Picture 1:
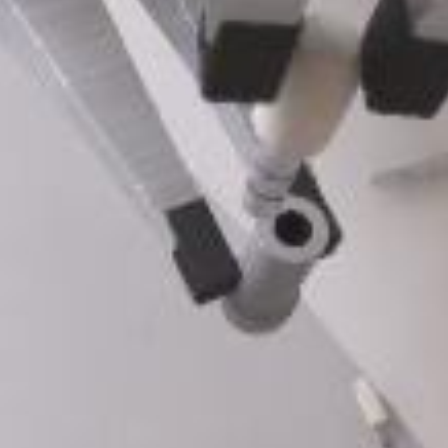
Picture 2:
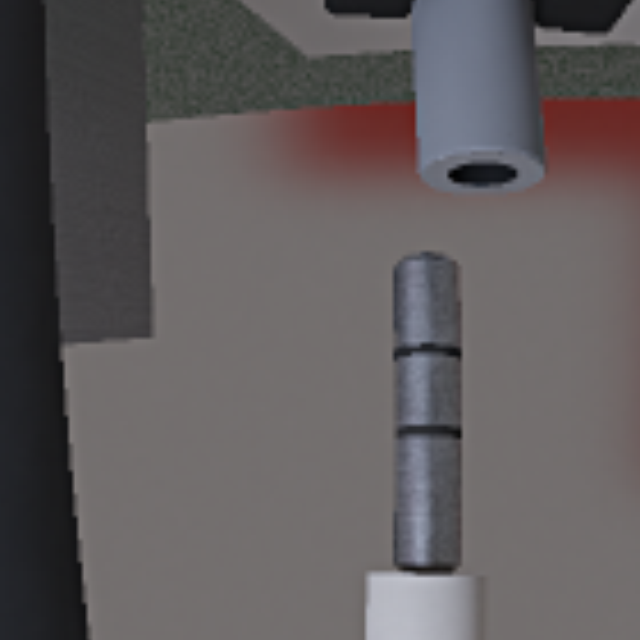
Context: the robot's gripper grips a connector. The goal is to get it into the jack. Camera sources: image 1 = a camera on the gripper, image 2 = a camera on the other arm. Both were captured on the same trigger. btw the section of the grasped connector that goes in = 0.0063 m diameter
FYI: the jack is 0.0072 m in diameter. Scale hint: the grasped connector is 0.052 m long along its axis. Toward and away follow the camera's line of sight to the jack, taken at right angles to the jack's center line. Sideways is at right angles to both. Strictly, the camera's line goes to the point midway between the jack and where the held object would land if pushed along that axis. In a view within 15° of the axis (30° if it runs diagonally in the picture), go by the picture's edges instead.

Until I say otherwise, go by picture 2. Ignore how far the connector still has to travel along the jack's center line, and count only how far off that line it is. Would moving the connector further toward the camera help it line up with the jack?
No
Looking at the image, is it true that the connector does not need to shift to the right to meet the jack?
No
